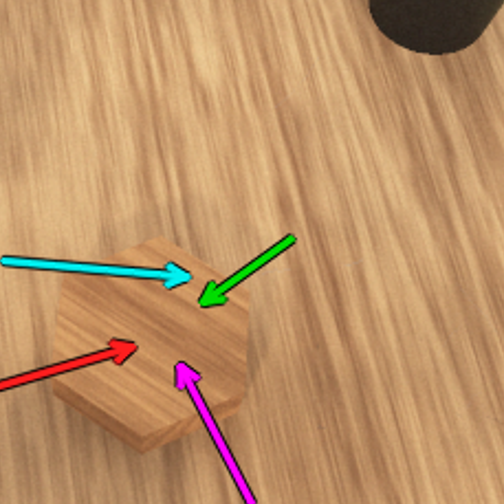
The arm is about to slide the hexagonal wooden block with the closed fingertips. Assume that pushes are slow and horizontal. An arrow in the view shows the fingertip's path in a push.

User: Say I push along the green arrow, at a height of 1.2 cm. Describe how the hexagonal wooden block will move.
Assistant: It slides along with almost no turn.
